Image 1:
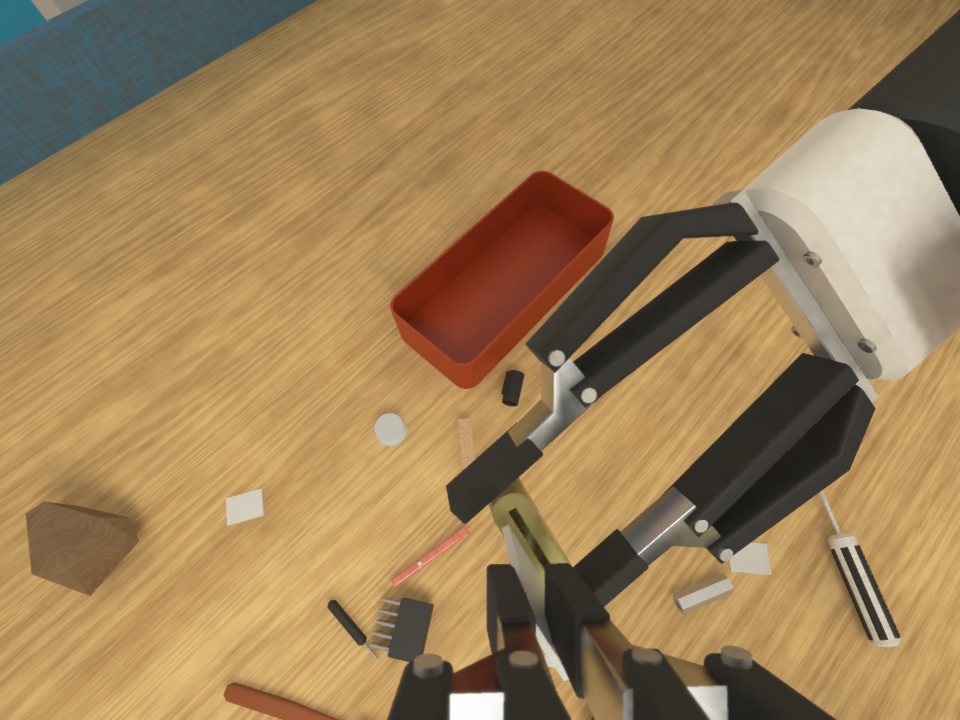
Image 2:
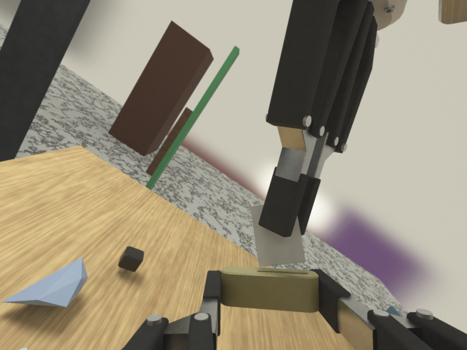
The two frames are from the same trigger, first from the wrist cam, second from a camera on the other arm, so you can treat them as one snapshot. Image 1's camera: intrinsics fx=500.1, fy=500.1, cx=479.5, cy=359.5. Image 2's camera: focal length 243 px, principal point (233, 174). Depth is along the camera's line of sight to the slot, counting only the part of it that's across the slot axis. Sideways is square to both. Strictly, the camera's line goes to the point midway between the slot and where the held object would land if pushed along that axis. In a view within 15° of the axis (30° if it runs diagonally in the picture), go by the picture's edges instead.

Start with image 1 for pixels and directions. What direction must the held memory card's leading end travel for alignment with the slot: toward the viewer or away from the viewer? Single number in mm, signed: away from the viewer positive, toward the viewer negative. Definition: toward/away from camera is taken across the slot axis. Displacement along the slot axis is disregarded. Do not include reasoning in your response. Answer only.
-0.6
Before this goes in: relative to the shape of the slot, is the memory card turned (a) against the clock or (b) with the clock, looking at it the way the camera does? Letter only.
b
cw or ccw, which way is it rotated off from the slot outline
cw
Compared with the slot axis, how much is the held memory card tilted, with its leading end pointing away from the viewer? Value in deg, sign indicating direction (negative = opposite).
-9
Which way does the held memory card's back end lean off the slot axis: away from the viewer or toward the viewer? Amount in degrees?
9° away
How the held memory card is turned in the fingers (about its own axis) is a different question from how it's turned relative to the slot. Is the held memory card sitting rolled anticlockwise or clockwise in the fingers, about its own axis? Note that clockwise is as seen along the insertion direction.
anticlockwise
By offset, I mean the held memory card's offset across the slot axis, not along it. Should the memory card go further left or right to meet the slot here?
right
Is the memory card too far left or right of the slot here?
left
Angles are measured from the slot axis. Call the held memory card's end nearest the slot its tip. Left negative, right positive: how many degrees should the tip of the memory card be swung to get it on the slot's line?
-4°
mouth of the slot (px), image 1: (531, 541)
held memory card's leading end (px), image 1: (521, 553)
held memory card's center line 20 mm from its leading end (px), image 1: (537, 609)
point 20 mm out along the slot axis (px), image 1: (549, 584)
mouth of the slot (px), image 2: (282, 271)
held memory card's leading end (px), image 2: (282, 264)
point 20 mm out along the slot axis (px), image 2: (281, 231)
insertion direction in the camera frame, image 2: [0.00, 1.00, -0.08]
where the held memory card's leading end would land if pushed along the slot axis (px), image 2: (282, 269)
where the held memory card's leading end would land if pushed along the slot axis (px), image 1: (520, 547)
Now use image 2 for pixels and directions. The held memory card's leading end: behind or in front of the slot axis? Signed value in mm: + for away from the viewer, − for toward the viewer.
3.9
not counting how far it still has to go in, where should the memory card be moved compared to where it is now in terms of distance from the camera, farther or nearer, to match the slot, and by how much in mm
nearer, 3.9 mm
